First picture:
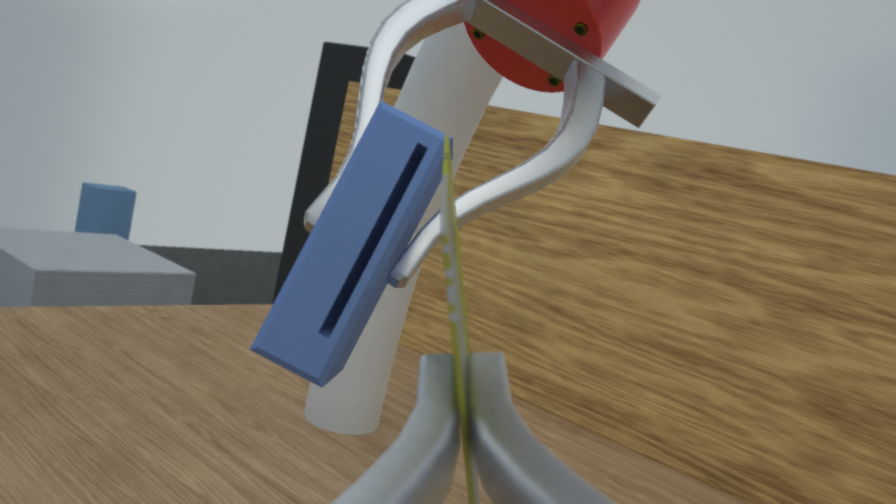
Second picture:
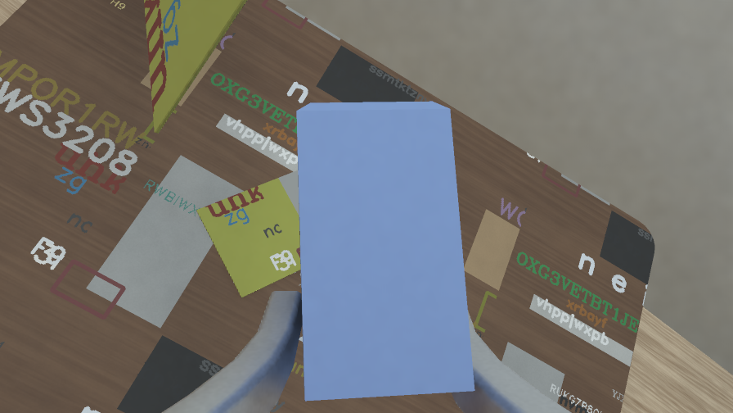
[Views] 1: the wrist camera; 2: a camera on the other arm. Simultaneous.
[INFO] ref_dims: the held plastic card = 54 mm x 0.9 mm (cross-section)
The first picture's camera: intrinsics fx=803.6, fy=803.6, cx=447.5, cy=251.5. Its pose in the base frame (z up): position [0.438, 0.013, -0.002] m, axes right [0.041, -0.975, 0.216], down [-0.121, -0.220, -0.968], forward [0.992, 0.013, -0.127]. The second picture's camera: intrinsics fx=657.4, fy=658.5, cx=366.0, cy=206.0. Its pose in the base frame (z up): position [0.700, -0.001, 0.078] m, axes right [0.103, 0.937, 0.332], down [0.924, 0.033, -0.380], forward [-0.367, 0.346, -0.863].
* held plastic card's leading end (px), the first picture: (458, 249)
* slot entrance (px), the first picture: (373, 240)
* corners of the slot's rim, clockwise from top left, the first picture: (417, 142), (428, 147), (328, 338), (318, 332)
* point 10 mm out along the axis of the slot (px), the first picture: (369, 238)
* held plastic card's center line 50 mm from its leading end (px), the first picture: (460, 324)
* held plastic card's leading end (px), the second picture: (211, 50)
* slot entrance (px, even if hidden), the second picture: (328, 167)
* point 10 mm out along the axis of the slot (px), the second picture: (326, 118)
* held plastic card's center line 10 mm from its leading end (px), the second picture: (206, 10)
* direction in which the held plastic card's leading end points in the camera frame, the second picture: [0.21, 0.86, -0.46]
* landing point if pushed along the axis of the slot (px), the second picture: (211, 157)
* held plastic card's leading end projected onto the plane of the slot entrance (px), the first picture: (457, 251)

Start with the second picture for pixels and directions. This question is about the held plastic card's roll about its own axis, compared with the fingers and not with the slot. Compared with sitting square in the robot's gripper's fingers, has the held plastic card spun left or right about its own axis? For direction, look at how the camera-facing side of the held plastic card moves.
right

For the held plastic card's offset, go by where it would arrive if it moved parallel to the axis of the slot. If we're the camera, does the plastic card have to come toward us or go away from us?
away from us

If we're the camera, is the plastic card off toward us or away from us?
toward us

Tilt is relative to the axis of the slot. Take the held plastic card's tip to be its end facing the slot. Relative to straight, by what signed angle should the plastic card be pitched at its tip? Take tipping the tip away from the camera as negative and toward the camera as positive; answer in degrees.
-15°

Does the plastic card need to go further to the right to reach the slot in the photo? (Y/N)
Y

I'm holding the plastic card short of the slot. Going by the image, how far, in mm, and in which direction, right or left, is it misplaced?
21 mm, left

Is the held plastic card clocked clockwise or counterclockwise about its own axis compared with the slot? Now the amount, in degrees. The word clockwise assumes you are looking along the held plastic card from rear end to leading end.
counterclockwise, 33°

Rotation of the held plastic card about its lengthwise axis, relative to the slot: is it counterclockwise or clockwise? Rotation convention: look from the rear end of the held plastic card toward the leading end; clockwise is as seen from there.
counterclockwise

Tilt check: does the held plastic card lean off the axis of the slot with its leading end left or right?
right
